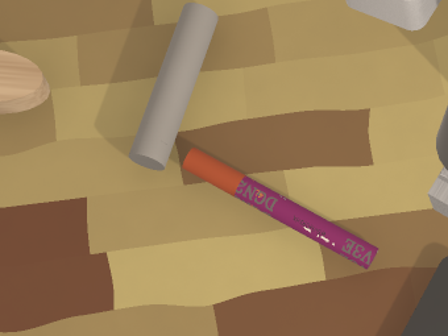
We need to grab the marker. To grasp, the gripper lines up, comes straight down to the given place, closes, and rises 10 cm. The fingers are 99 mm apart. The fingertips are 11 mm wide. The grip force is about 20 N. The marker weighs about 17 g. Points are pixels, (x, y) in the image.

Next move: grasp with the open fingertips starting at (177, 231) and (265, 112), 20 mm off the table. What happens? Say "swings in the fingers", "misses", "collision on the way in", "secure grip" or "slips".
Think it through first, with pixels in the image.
Way in: clear.
Between the pads: nothing. They close 4 mm short of it.
Answer: misses
